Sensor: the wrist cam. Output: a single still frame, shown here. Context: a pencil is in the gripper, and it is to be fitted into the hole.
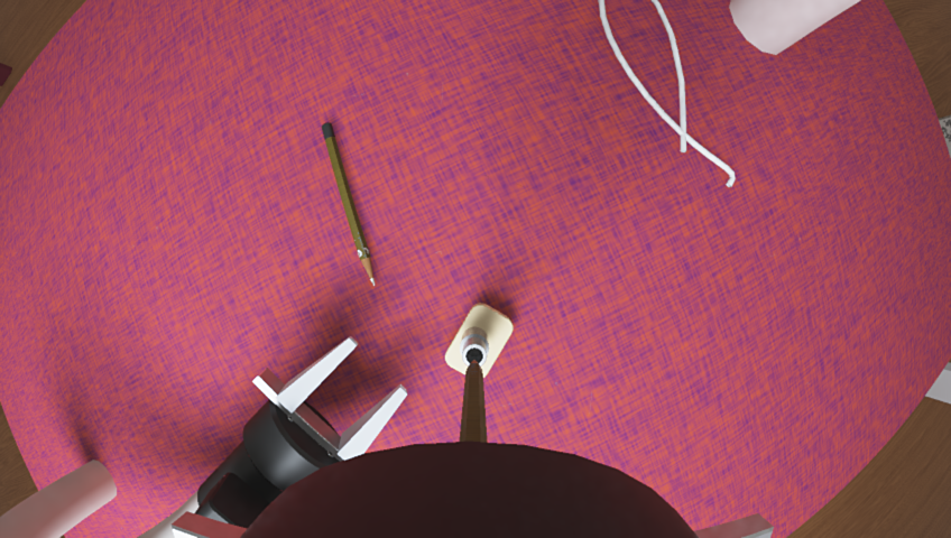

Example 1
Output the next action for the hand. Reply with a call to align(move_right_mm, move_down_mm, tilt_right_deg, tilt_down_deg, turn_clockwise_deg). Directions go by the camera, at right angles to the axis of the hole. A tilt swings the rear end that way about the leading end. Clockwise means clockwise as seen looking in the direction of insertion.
align(0.0, -0.1, 0, 0, 0)
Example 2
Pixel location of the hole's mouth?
(474, 356)
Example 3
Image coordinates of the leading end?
(474, 360)
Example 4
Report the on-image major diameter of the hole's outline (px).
18 px
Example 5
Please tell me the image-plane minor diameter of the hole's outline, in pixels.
17 px
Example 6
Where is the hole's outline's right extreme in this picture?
(483, 356)
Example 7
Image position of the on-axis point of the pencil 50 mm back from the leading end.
(474, 387)
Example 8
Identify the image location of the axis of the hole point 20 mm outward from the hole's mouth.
(474, 364)
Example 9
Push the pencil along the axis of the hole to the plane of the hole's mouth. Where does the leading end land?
(474, 356)
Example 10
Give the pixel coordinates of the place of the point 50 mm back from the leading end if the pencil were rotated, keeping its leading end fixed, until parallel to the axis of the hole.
(474, 387)
